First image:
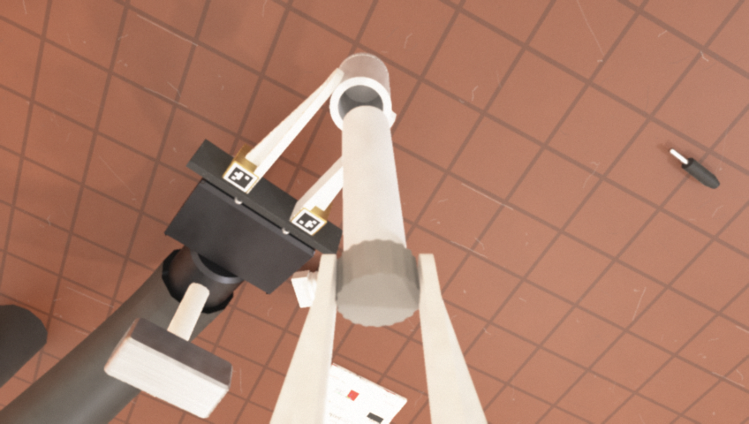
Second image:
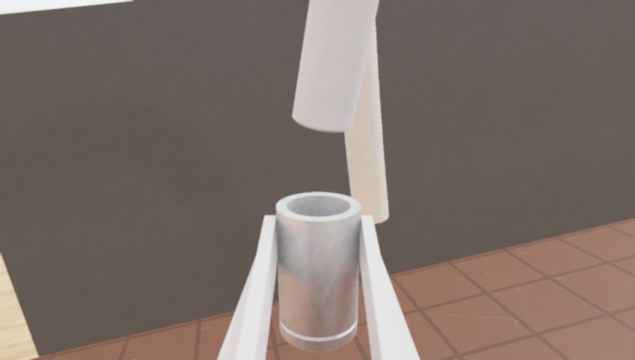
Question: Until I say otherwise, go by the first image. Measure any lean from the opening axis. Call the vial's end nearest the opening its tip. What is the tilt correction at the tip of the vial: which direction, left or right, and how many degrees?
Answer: Right, 4°
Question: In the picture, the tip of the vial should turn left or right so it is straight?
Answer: right
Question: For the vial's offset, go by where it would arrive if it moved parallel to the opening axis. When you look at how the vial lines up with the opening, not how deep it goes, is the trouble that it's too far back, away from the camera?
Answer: No
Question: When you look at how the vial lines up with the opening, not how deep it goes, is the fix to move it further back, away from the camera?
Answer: Yes
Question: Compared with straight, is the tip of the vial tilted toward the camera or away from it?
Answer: The tip is tilted 11° toward the camera.
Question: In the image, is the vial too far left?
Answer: No
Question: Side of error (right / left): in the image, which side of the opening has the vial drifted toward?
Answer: Right
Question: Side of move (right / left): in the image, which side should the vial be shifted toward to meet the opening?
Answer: Left
